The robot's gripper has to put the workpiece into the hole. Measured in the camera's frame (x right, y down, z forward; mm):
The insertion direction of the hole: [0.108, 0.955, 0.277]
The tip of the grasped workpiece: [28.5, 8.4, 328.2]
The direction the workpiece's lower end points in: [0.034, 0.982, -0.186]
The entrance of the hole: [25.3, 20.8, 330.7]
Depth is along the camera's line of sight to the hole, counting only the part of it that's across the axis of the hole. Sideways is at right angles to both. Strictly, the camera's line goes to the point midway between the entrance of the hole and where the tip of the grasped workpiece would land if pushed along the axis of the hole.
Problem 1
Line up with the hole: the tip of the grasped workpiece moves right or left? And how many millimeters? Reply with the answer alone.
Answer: 4.5 mm left

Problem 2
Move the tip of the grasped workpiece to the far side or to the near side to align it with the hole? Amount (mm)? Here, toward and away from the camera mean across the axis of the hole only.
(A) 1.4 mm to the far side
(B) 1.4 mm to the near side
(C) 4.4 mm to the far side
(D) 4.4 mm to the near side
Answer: B

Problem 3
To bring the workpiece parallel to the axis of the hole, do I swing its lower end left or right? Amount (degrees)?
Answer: 2° right

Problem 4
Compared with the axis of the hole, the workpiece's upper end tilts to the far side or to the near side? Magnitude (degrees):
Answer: 27° to the far side
